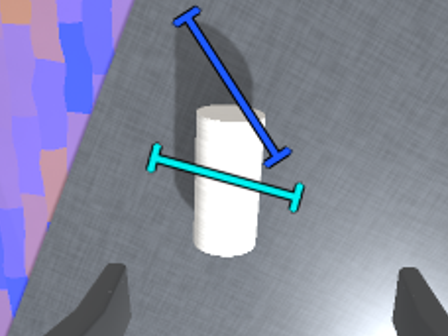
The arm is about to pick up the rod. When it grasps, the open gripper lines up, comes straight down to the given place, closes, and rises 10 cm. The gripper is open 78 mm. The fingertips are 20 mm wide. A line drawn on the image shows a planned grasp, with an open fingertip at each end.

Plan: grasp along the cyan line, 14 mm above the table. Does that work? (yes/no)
yes
